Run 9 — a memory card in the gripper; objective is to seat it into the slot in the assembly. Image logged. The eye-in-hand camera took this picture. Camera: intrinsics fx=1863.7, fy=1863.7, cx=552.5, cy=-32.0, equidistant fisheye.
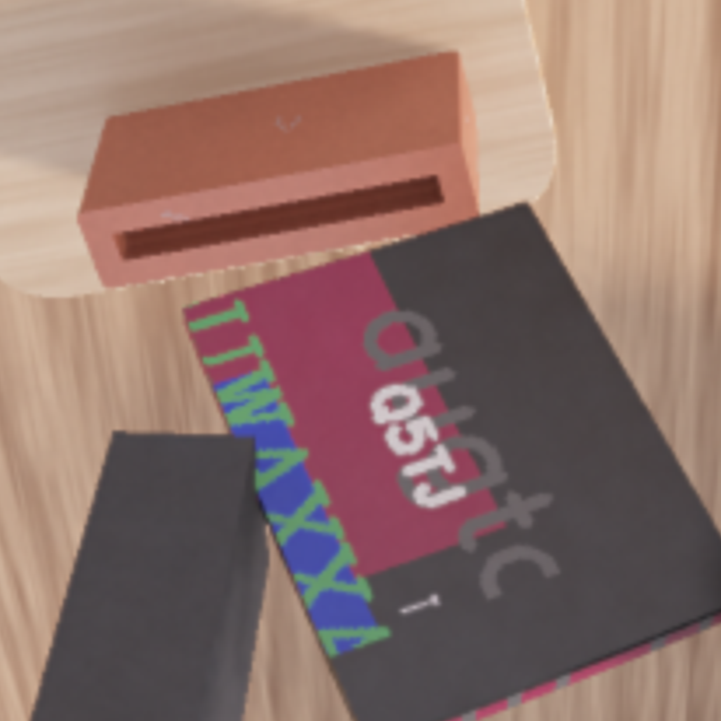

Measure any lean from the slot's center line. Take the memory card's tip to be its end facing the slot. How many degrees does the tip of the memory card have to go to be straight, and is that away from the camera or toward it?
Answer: 16°, away from the camera

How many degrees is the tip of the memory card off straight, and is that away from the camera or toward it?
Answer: 16°, toward the camera

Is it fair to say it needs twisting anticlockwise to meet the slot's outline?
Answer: Yes

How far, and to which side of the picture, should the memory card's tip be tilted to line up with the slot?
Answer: 25° to the right

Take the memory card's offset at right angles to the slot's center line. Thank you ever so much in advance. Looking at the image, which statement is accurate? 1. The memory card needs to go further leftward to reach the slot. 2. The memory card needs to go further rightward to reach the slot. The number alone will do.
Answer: 1

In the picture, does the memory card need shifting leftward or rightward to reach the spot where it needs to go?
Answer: It needs shifting leftward.

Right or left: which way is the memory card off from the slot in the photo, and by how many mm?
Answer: Right, 5.8 mm

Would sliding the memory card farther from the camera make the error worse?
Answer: No
